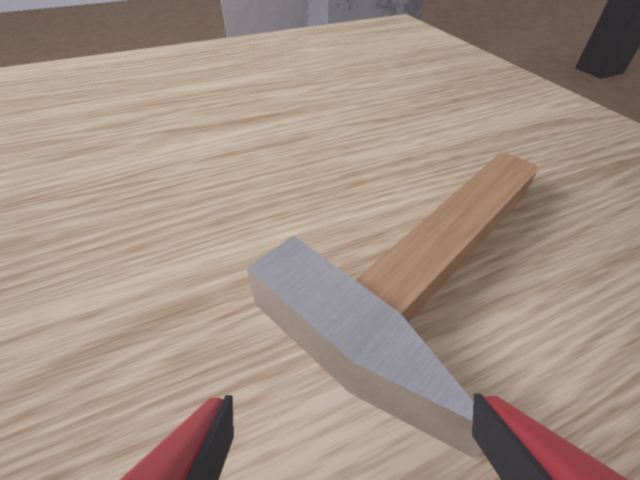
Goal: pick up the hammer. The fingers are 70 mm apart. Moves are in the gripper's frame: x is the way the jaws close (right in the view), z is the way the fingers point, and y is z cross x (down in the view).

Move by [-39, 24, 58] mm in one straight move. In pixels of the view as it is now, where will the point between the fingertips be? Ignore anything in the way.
[256, 390]

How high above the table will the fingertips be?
-7 mm

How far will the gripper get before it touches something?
About 28 mm

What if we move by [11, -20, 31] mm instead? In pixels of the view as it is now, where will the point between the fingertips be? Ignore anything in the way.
[374, 314]

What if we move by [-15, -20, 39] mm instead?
[306, 309]

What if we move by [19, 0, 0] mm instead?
[418, 414]

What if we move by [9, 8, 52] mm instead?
[362, 362]

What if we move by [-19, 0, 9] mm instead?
[289, 398]

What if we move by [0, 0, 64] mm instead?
[339, 334]

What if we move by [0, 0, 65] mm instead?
[339, 334]
